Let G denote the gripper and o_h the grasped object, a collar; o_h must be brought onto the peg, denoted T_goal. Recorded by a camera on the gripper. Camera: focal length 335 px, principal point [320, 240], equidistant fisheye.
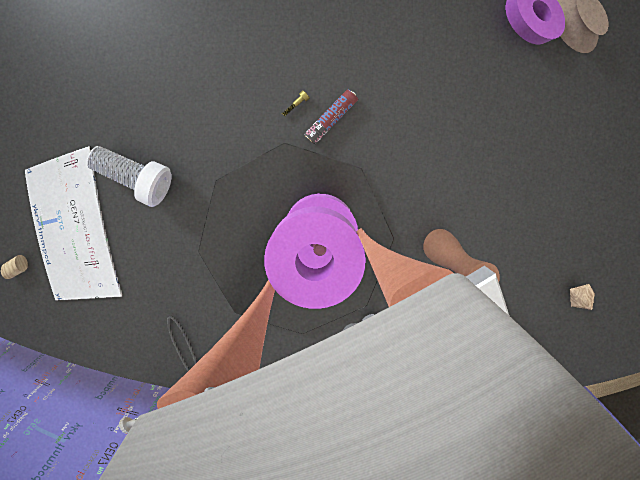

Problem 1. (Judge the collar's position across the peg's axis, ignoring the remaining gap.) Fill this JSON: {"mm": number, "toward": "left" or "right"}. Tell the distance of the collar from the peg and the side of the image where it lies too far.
{"mm": 2.4, "toward": "left"}
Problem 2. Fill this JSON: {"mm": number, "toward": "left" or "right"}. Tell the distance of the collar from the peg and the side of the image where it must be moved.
{"mm": 2.4, "toward": "right"}
